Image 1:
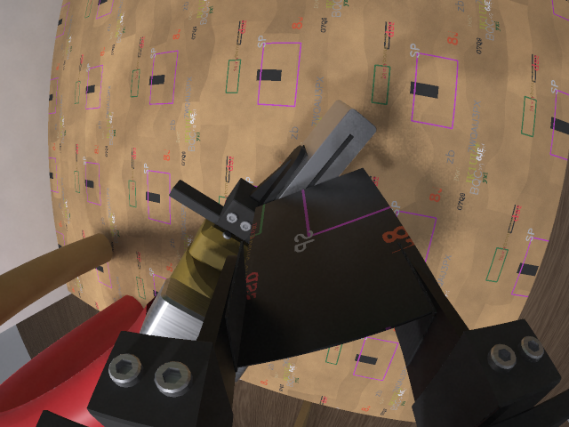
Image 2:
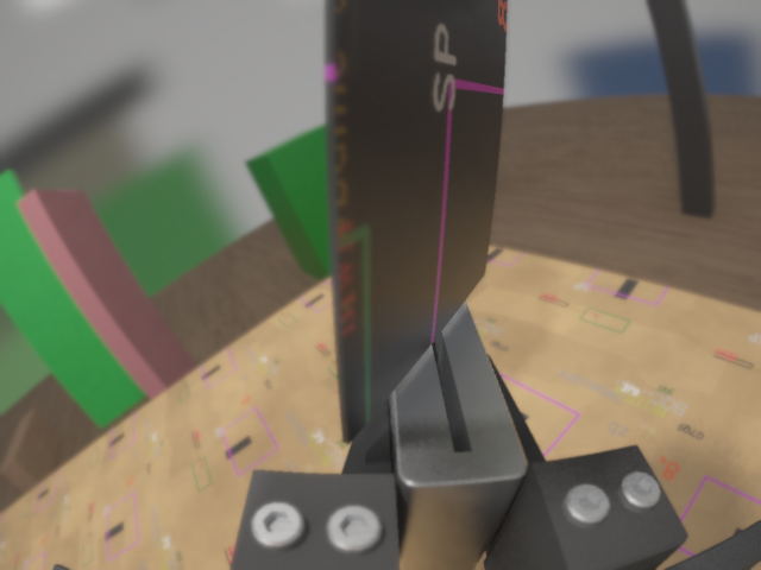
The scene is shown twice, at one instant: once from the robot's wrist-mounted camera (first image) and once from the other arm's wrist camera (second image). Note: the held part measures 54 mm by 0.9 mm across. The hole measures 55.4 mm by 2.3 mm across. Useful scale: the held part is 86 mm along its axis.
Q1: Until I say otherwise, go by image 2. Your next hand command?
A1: Turn the held part 32 deg counterclockwise, as seen from its tail end. Move the held part 0.0038 m to the far side. Then guide it straight in.

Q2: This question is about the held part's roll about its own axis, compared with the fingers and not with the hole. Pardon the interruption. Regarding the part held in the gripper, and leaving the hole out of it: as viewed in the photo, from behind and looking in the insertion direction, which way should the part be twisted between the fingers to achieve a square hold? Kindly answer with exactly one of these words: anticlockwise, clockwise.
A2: clockwise

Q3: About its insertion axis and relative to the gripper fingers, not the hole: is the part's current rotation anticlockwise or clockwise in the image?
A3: anticlockwise
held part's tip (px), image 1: (308, 188)
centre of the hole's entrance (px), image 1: (314, 181)
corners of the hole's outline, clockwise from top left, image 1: (350, 133), (353, 137), (281, 224), (277, 222)
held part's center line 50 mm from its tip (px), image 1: (320, 251)
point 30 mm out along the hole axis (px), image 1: (321, 212)
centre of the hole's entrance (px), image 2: (434, 328)
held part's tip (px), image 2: (436, 335)
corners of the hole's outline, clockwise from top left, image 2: (413, 262), (422, 262), (472, 450), (454, 452)
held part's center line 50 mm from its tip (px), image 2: (457, 11)
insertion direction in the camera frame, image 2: [-0.01, 0.88, 0.47]
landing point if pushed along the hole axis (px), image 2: (435, 340)
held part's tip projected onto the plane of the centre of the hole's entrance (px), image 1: (308, 187)

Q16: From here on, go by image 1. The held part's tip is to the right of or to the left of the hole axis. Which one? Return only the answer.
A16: left
